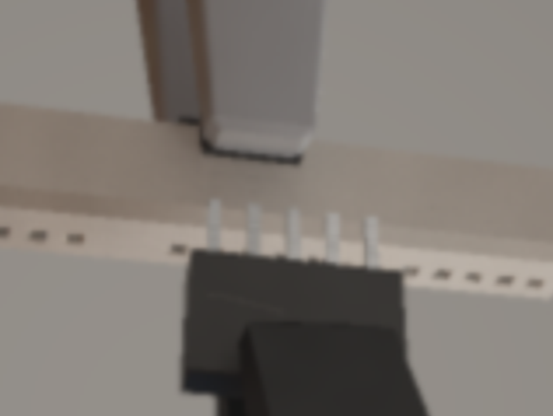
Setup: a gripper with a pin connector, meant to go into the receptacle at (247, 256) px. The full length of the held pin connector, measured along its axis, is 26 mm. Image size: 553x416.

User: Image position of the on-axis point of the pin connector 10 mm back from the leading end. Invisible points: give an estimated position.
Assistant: (293, 277)
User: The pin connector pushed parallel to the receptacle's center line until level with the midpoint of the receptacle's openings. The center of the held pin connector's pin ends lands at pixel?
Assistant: (290, 180)
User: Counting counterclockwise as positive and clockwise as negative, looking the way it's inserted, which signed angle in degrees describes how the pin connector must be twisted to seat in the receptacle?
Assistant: -4.5°
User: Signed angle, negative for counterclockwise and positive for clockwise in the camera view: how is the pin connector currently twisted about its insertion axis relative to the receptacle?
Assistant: -4.5°
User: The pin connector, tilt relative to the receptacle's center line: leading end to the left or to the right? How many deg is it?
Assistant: 4.0° right
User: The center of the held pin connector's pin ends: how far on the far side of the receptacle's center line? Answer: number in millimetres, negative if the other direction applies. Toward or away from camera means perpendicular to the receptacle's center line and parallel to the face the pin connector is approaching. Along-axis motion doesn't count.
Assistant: -16.5
